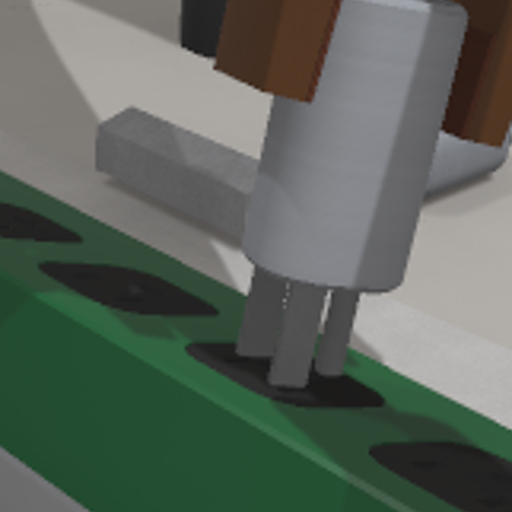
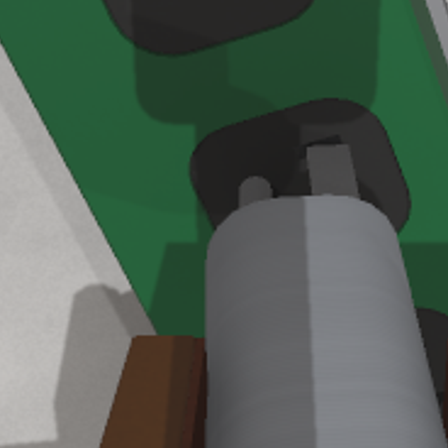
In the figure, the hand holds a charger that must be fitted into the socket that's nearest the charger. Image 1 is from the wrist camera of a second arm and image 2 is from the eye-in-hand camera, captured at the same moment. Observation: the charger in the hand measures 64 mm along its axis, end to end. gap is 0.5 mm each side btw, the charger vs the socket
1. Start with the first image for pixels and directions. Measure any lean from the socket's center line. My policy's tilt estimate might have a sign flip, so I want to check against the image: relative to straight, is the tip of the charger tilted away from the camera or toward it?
The tip is tilted away from the camera.
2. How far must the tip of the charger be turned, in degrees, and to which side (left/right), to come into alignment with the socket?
4 degrees, left
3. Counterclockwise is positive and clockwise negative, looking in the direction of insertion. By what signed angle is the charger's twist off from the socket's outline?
-19°
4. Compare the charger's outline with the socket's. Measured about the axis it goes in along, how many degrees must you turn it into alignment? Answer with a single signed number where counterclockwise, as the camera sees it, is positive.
+19 degrees
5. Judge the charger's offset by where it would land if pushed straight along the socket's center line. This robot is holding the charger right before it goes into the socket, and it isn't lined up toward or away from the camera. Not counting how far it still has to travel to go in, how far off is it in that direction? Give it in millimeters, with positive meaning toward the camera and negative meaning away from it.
+0.7 mm
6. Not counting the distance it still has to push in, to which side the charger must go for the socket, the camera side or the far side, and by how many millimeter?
To the far side, 0.7 mm.
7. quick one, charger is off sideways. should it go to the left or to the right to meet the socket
to the left
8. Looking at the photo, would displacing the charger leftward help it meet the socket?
Yes
